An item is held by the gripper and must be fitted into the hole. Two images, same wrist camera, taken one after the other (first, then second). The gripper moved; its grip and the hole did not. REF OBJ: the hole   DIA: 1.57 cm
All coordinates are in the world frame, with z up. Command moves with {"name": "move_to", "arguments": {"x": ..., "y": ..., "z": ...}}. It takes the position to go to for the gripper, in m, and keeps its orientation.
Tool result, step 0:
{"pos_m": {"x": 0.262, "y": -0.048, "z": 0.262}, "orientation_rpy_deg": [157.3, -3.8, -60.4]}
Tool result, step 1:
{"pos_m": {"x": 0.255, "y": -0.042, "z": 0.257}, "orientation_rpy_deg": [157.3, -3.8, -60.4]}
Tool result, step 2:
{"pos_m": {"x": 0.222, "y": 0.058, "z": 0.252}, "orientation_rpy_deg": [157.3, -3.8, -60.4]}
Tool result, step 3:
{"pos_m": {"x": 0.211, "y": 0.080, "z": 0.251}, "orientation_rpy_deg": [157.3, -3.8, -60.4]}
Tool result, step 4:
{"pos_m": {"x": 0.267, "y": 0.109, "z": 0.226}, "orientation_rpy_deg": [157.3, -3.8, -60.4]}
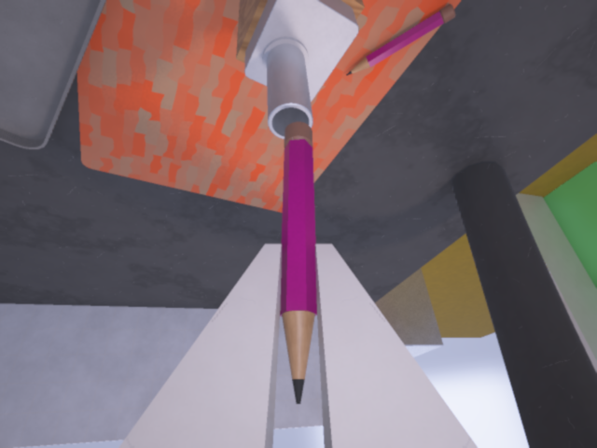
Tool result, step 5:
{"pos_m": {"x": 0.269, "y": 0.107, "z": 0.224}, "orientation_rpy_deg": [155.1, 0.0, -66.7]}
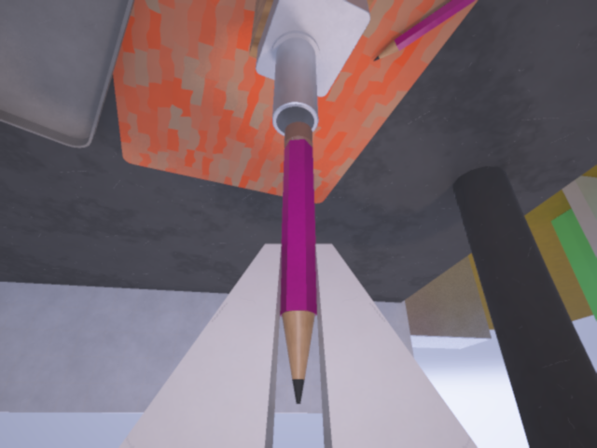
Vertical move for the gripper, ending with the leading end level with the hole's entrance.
{"name": "move_to", "arguments": {"x": 0.269, "y": 0.107, "z": 0.215}}
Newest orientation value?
[155.1, 0.0, -66.7]
